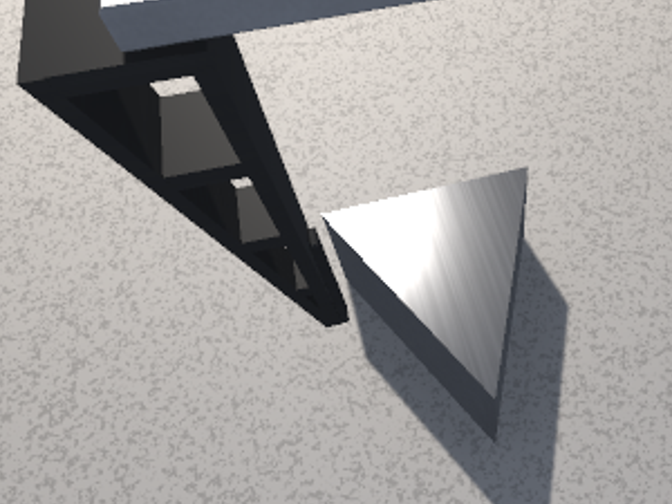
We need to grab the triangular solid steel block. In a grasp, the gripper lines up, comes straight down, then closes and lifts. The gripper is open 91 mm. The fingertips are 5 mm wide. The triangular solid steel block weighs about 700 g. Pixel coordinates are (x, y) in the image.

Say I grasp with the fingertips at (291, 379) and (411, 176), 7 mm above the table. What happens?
It slips out of the fingers as they lift.
